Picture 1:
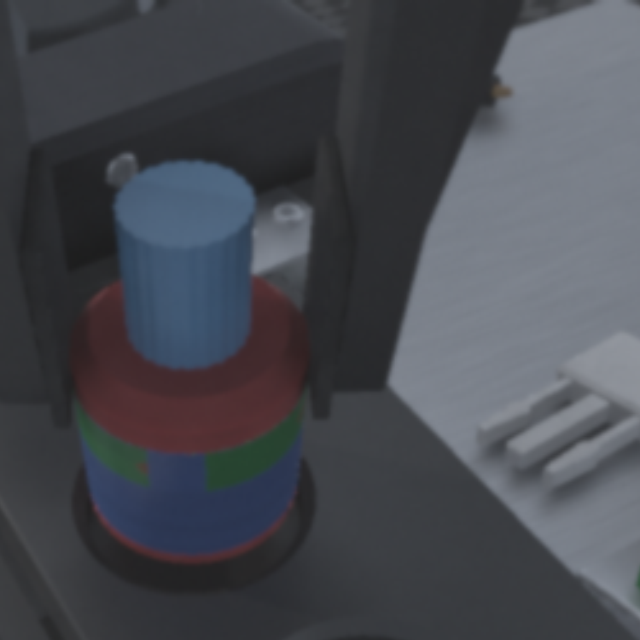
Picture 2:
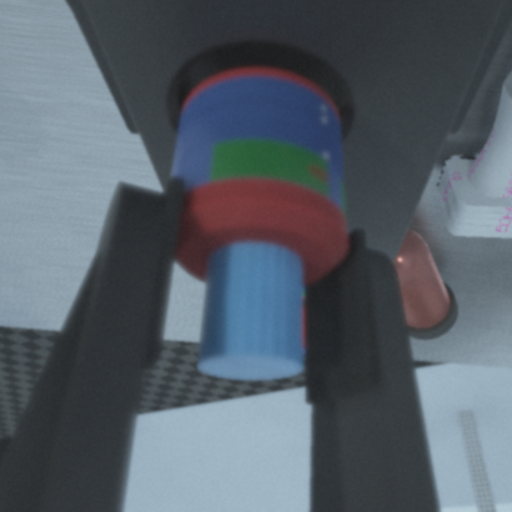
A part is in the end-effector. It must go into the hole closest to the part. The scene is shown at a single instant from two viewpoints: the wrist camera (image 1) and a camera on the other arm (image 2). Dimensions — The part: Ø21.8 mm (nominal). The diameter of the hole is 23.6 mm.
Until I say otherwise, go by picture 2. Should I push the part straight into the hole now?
Yes. It's lined up and straight, so guide it straight in.
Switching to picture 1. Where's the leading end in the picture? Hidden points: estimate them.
[193, 491]
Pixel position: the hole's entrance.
[193, 494]
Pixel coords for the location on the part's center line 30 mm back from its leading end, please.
[186, 253]
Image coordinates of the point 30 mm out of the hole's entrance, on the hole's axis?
[186, 259]
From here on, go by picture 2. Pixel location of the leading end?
[261, 118]
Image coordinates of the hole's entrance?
[261, 117]
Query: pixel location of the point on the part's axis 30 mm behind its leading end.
[252, 325]
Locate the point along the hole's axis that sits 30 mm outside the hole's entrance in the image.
[251, 322]
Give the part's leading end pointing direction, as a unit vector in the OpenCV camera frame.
[0.00, -0.86, 0.51]
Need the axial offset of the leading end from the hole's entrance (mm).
0.3 mm
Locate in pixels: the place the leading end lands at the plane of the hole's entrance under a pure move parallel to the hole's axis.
[262, 116]
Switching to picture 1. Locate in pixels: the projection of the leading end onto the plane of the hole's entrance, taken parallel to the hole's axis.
[193, 493]
